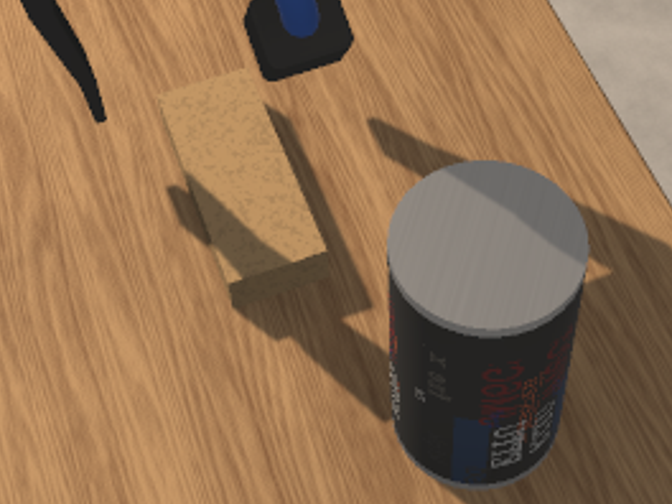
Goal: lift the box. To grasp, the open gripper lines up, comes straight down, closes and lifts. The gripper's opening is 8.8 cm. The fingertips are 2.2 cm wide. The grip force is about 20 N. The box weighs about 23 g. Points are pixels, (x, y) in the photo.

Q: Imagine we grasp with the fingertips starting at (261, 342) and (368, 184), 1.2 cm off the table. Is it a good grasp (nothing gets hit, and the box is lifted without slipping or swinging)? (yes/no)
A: no
